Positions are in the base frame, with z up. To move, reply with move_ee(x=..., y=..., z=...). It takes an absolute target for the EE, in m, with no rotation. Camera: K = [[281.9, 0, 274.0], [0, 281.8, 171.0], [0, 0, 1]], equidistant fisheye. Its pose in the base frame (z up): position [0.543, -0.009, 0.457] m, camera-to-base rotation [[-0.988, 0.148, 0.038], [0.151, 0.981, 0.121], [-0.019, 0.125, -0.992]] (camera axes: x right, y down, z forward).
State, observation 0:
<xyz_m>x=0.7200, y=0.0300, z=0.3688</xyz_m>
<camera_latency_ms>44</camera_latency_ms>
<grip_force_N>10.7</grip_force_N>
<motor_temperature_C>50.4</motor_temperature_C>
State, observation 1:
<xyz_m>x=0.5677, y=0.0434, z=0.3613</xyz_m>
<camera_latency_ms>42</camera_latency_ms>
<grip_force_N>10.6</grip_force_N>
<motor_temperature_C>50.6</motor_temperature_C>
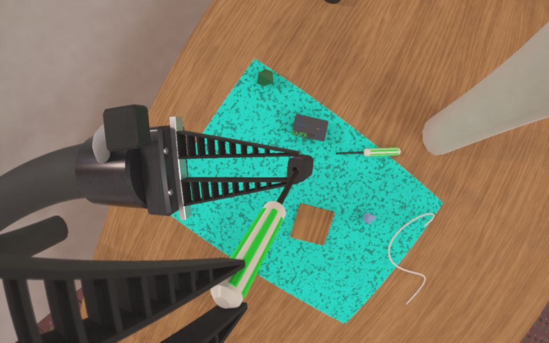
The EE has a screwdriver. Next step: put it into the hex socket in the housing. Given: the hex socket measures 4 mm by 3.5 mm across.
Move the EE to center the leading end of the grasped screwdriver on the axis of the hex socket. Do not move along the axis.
move_ee(x=0.5708, y=0.0425, z=0.3601)
